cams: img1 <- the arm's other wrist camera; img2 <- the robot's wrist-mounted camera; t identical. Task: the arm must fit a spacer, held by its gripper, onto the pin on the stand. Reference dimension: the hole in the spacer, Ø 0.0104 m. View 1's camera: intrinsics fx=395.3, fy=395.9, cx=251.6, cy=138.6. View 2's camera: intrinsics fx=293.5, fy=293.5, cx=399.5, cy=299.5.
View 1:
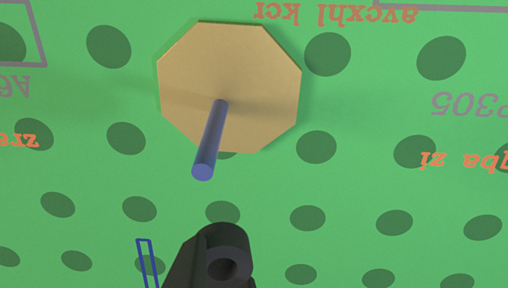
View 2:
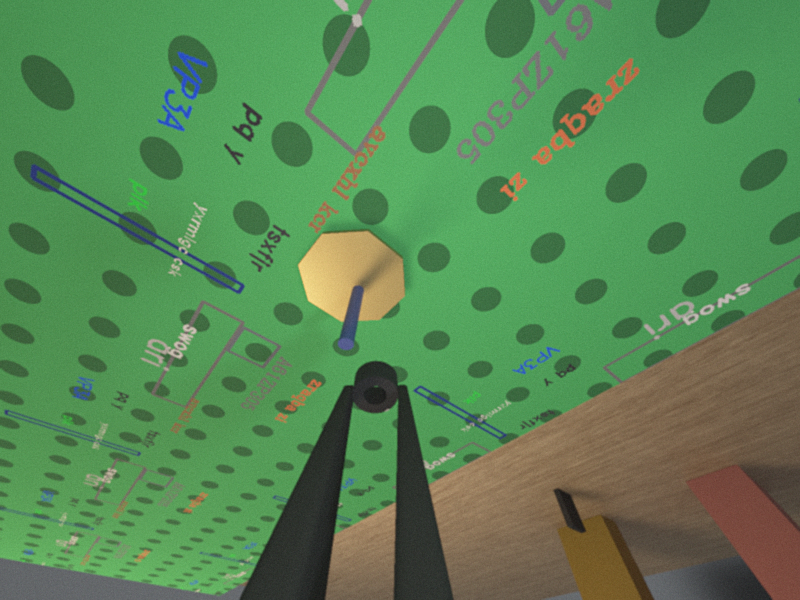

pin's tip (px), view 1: (202, 172)
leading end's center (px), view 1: (220, 244)
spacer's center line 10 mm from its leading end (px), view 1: (222, 264)
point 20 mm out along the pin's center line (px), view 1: (192, 207)
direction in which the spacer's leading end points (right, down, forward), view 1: [-0.12, -0.45, 0.88]
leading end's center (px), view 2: (376, 378)
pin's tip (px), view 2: (345, 344)
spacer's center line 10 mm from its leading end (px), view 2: (375, 392)
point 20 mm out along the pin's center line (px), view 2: (339, 372)
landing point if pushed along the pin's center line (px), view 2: (379, 347)
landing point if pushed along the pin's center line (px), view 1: (227, 203)
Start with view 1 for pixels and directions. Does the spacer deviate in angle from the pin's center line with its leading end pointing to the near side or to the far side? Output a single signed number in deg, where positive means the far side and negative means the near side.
+8
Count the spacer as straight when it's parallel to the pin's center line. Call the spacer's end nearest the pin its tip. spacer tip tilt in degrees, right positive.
-9
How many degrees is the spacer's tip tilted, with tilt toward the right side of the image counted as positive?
-9°
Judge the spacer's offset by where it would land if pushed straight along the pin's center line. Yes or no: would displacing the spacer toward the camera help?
Yes
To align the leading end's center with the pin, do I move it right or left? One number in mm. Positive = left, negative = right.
+12.6
